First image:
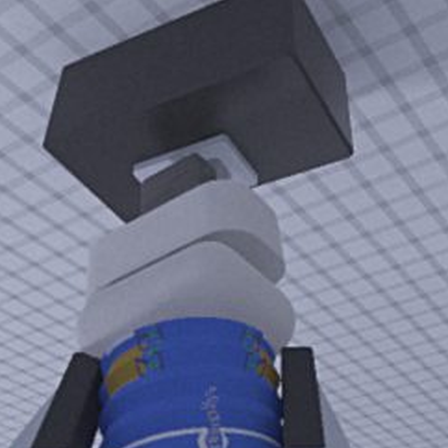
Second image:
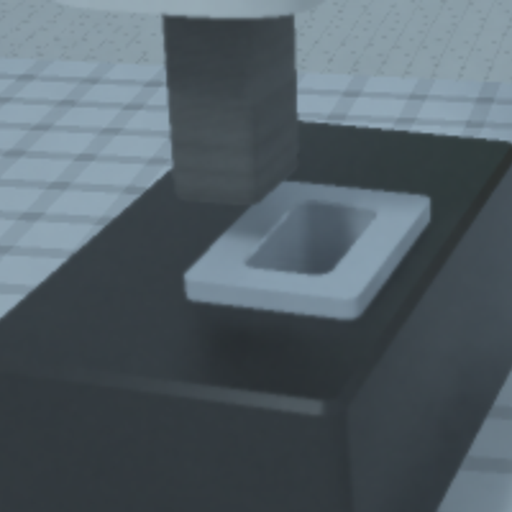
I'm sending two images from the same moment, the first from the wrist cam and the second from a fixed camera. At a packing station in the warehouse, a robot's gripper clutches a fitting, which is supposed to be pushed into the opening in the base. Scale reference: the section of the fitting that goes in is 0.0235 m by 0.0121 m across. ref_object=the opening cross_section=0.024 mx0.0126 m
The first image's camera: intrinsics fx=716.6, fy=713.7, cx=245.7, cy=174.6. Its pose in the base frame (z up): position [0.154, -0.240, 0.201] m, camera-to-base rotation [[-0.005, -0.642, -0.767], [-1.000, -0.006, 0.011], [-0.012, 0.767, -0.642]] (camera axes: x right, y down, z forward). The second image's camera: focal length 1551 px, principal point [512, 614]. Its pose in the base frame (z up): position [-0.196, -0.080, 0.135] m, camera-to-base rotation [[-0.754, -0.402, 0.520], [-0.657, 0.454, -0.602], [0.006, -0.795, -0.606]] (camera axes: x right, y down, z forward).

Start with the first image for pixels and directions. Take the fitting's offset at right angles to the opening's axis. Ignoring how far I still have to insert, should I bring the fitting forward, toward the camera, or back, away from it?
I should bring it back.

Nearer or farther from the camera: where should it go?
farther

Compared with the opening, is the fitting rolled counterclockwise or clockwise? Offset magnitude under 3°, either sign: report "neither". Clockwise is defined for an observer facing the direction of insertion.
counterclockwise

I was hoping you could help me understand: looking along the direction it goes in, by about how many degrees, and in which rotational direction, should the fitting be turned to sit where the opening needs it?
6° clockwise

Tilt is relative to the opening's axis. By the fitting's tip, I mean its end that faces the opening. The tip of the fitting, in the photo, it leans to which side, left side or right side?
left

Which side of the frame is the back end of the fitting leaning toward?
Right

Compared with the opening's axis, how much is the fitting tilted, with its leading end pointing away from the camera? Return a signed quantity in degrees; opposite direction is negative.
+4

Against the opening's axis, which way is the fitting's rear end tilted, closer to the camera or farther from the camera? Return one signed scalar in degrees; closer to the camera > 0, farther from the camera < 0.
+4

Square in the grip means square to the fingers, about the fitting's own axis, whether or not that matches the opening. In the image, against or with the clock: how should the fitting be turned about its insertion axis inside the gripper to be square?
with the clock

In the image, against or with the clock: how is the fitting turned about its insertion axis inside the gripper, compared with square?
against the clock

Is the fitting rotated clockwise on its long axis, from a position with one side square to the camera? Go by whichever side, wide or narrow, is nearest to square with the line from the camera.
no
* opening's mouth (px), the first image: [195, 178]
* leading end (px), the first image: [178, 175]
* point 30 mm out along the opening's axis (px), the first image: [190, 249]
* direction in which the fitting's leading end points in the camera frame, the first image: [-0.10, -0.72, 0.68]
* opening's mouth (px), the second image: [313, 235]
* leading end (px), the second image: [239, 182]
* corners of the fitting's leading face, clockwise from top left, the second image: [174, 199], [224, 160], [299, 166], [255, 206]
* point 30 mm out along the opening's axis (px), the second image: [296, 21]
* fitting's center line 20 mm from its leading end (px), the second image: [232, 34]
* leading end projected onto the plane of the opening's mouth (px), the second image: [244, 227]
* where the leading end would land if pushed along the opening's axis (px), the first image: [180, 160]

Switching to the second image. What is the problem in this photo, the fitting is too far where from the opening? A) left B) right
A

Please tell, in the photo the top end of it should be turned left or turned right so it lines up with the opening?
left

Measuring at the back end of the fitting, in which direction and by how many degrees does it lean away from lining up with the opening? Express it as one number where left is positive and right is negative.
-3°
